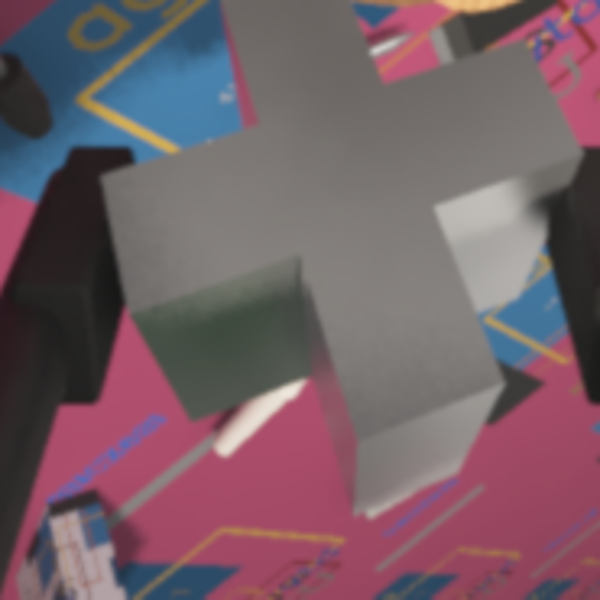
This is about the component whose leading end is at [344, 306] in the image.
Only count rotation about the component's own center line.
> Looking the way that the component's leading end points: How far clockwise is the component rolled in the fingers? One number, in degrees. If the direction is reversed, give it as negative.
-19
